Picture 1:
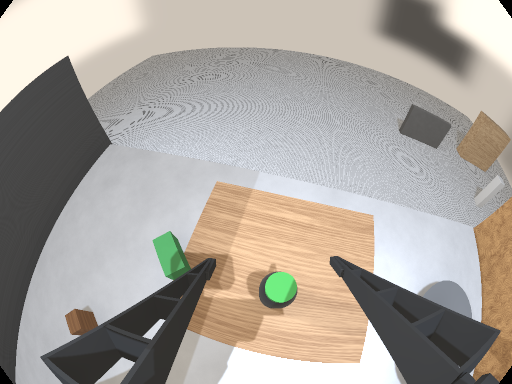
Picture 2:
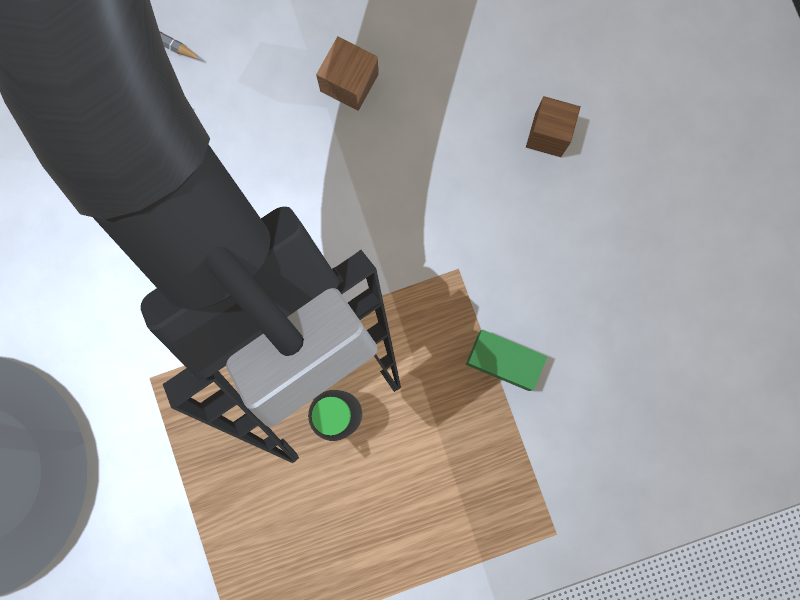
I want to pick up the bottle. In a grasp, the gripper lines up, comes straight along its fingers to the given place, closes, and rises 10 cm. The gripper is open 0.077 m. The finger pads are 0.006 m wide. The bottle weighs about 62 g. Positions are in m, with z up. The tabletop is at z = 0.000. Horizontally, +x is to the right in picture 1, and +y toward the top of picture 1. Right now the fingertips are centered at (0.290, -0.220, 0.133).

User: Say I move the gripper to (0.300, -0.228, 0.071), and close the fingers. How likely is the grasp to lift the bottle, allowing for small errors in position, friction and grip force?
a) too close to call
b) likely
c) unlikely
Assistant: b

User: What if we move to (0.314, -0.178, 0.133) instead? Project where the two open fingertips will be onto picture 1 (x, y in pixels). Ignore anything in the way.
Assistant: (251, 208) and (347, 207)

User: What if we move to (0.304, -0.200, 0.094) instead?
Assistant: (241, 251) and (326, 249)

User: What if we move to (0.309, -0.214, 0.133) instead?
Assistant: (244, 253) and (352, 249)

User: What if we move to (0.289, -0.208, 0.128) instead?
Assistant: (217, 247) and (323, 246)

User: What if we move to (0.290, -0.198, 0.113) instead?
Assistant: (223, 241) and (318, 240)

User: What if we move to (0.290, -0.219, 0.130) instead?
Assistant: (217, 261) and (328, 259)

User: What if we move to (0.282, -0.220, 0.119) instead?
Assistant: (208, 266) and (312, 265)
